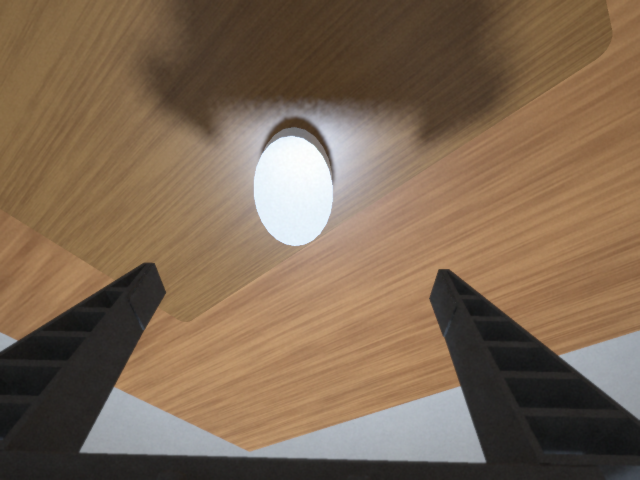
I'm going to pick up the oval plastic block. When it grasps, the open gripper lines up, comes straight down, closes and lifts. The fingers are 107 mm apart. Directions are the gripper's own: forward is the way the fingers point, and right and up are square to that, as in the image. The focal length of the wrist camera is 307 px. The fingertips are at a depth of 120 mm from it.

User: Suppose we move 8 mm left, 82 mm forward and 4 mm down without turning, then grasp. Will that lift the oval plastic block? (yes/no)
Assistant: yes

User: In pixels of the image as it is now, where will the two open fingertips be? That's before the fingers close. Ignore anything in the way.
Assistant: [207, 191] and [380, 195]
